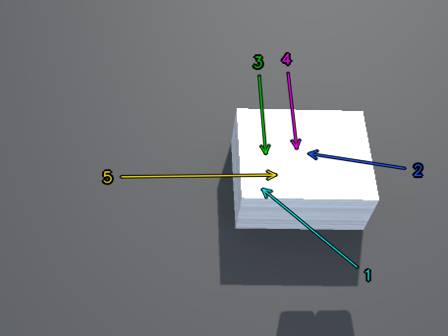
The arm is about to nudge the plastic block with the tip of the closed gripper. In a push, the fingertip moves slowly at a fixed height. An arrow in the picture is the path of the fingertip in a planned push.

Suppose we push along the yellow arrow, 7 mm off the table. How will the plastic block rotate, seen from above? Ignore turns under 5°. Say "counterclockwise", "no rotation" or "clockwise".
no rotation
